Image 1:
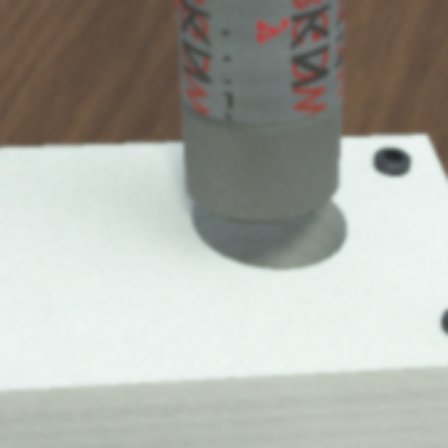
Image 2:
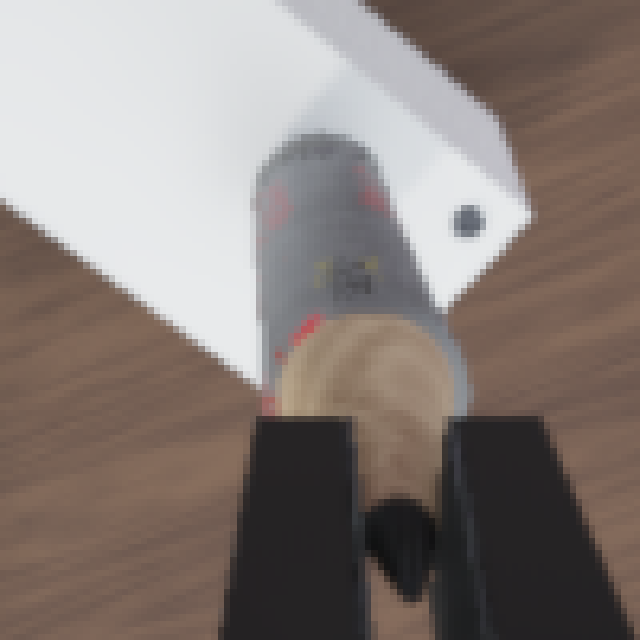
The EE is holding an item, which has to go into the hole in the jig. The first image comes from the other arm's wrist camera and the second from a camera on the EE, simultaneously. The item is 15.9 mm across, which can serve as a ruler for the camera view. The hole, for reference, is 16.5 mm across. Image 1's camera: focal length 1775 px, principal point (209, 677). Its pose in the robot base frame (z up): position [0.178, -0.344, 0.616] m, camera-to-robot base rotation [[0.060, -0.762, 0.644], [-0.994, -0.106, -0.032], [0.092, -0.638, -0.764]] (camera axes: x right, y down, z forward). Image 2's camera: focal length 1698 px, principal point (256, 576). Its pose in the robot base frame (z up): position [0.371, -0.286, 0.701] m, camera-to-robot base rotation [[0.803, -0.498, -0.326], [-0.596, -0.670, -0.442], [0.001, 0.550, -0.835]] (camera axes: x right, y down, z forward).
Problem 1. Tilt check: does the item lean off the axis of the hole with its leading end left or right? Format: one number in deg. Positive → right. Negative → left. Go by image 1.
+8
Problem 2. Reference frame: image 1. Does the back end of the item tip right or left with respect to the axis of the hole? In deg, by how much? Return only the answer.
left, 8 deg
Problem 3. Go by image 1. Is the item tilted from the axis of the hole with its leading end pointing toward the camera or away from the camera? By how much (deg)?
toward, 6 deg
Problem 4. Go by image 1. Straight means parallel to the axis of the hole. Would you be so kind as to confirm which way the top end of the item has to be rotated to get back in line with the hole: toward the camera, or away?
Toward
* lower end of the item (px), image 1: (262, 190)
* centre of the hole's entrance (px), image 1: (269, 221)
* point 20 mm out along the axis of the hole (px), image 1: (294, 47)
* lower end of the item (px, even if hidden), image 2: (318, 201)
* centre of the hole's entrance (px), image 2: (321, 199)
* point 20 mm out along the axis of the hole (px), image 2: (327, 265)
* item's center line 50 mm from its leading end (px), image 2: (344, 309)
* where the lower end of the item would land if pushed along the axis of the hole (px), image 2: (317, 190)
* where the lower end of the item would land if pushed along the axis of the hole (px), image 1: (258, 218)
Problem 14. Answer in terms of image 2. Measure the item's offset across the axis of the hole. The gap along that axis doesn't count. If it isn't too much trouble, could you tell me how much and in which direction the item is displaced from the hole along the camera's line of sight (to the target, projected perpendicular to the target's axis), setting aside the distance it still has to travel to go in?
1 mm toward the camera
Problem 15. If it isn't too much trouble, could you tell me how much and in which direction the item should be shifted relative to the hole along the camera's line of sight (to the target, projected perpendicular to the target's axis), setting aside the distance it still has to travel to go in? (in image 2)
1 mm away from the camera
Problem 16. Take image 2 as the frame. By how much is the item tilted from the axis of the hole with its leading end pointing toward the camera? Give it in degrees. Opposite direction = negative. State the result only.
-10
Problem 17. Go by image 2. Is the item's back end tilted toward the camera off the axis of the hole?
yes
